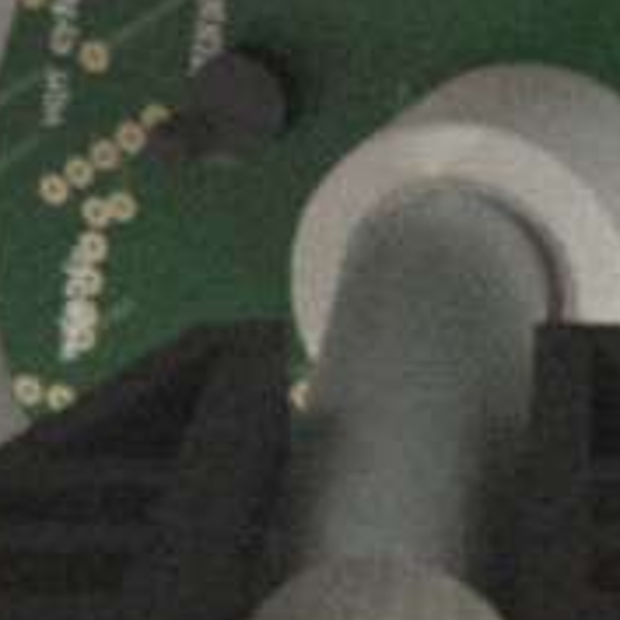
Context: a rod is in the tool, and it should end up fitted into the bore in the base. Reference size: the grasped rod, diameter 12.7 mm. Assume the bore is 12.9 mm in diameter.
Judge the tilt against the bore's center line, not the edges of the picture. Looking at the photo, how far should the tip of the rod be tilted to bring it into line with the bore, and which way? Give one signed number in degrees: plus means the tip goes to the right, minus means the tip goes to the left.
14.2°
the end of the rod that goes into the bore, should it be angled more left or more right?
right
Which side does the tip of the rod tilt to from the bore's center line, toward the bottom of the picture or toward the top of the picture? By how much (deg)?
Up, 1.0°
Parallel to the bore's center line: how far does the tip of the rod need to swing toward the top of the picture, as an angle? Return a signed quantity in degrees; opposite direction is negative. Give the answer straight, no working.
-1.0
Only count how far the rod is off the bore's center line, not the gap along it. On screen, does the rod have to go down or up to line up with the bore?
Down
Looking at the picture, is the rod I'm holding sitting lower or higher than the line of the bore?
higher
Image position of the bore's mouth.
(457, 296)
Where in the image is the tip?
(442, 296)
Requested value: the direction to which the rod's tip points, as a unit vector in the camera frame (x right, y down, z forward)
[0.00, -0.26, 0.97]
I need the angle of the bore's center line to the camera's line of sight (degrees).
24.4°
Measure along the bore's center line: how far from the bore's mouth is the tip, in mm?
3.1 mm
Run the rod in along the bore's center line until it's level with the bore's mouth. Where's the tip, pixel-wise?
(456, 281)
